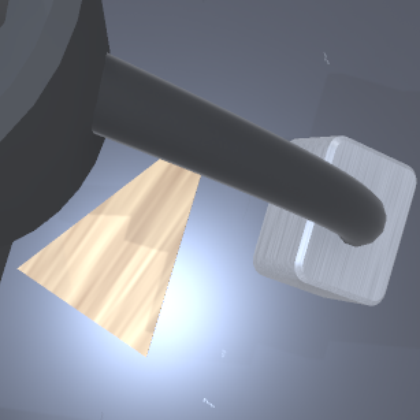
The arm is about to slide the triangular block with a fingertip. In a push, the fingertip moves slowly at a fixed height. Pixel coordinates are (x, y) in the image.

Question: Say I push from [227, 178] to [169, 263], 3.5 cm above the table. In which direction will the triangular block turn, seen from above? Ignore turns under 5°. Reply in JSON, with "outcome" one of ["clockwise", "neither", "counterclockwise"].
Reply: {"outcome": "neither"}
